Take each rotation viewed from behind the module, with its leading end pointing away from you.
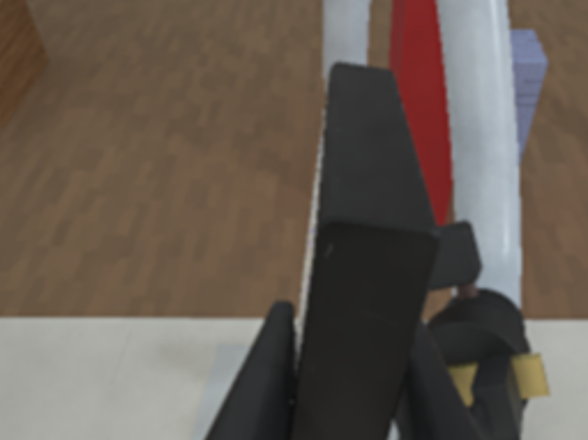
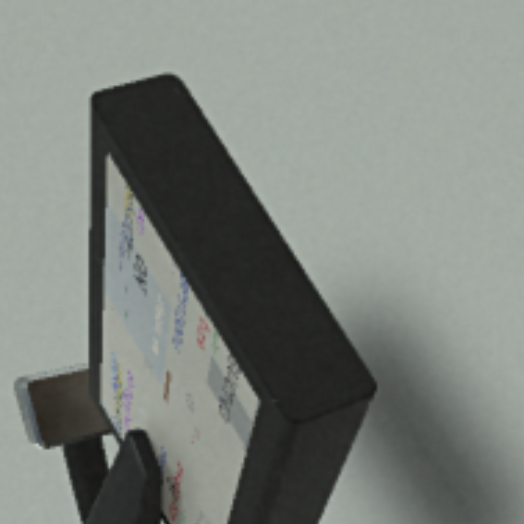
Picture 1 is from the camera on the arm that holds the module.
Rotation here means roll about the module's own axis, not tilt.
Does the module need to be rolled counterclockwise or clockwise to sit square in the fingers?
counterclockwise
